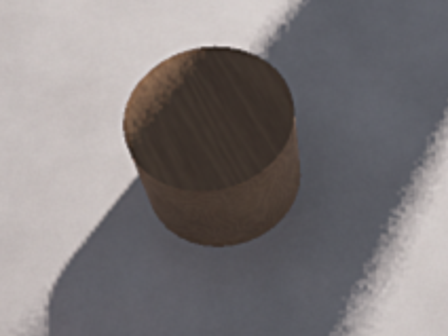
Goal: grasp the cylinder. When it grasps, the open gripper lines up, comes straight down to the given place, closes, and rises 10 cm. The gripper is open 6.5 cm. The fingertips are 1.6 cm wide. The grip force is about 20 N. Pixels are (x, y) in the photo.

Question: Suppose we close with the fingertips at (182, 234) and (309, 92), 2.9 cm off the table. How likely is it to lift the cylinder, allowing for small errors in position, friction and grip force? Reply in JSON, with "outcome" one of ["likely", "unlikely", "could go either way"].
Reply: {"outcome": "likely"}
